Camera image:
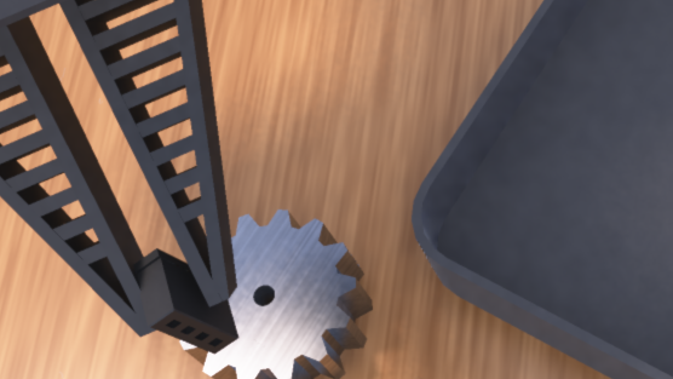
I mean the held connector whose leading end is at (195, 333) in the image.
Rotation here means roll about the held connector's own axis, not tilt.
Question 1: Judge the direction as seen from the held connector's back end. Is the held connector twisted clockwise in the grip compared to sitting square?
yes
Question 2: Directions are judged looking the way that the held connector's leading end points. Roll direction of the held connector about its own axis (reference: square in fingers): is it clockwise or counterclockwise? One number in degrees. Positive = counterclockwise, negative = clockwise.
-17.6
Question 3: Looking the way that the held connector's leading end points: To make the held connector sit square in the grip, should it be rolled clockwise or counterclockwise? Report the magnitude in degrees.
17.6° counterclockwise
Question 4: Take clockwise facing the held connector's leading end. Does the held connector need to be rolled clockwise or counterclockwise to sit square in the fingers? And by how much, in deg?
17.6° clockwise
